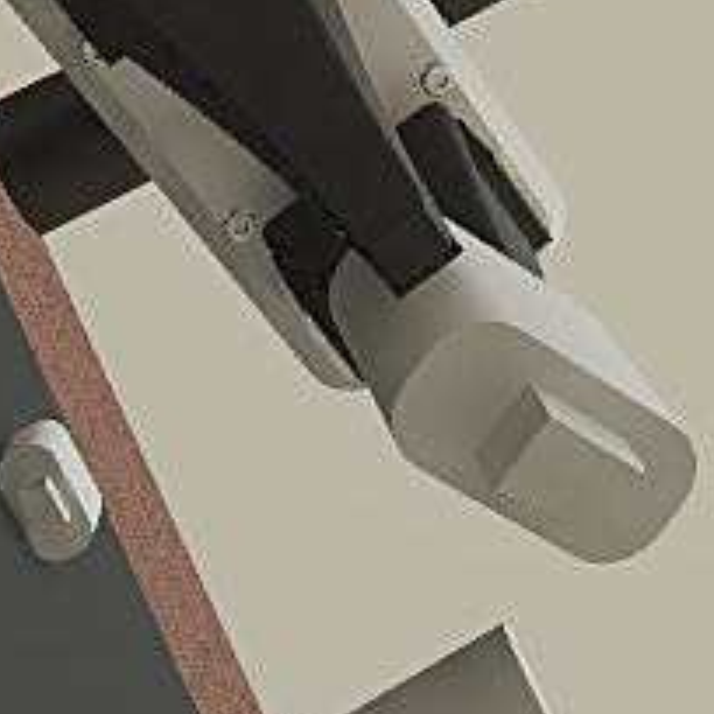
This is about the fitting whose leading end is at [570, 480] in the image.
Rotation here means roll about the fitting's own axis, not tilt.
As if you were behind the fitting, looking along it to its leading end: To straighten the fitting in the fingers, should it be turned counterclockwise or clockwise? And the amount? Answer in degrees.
counterclockwise, 19°
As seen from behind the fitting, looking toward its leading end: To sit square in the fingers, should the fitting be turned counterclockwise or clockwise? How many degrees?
counterclockwise, 19°
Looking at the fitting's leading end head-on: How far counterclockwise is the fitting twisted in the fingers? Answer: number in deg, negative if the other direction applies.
+19
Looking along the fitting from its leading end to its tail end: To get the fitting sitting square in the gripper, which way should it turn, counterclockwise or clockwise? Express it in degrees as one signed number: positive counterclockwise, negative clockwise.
-19
